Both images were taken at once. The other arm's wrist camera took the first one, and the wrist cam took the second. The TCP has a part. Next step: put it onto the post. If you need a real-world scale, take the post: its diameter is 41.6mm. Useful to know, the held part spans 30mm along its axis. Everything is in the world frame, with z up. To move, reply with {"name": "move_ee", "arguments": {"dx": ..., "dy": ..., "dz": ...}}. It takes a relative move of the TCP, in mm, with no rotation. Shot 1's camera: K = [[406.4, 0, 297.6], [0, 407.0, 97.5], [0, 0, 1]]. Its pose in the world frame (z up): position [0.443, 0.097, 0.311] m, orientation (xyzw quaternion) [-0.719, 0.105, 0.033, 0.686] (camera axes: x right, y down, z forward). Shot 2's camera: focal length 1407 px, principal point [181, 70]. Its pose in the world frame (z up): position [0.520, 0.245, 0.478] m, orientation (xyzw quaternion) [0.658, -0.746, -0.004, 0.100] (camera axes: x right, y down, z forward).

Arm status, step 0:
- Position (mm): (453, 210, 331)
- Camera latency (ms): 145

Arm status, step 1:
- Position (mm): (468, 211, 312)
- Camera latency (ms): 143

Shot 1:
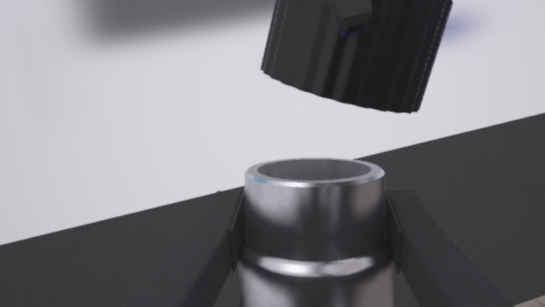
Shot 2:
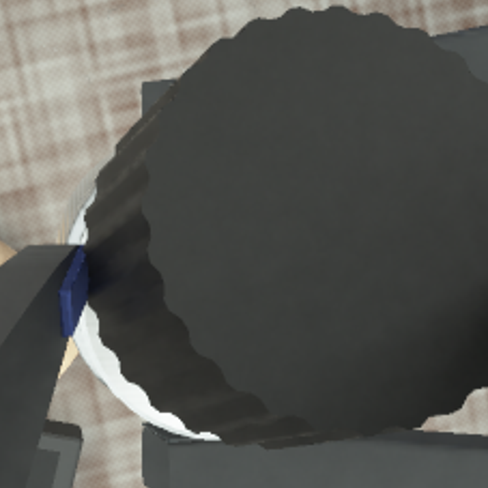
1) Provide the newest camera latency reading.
143 ms
